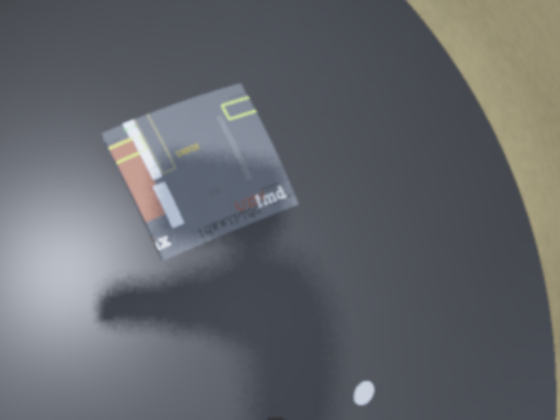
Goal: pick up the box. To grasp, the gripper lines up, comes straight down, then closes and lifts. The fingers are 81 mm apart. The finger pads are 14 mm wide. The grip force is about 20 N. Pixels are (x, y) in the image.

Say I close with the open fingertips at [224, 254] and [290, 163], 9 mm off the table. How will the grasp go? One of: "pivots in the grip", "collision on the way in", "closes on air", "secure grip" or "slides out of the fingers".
slides out of the fingers
